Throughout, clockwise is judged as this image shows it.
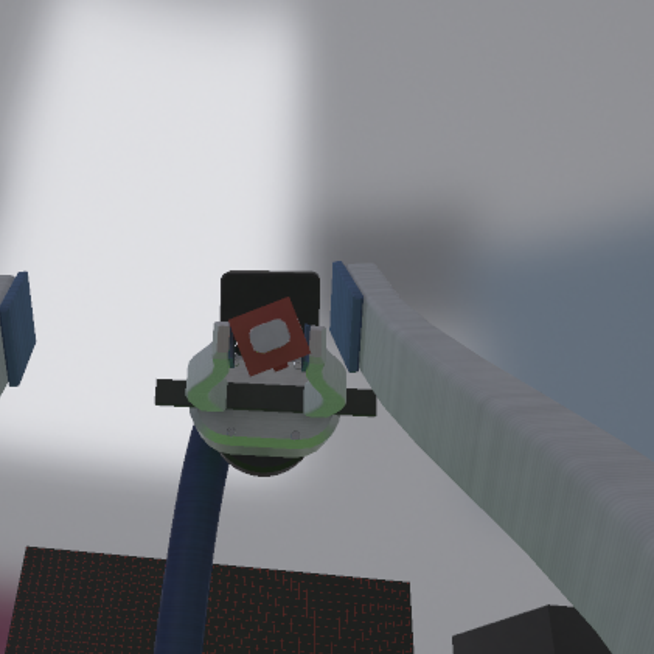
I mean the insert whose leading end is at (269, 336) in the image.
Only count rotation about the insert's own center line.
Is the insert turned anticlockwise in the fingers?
Yes

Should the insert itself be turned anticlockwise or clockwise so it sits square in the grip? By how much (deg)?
Clockwise, 23.8°

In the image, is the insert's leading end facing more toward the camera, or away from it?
Toward
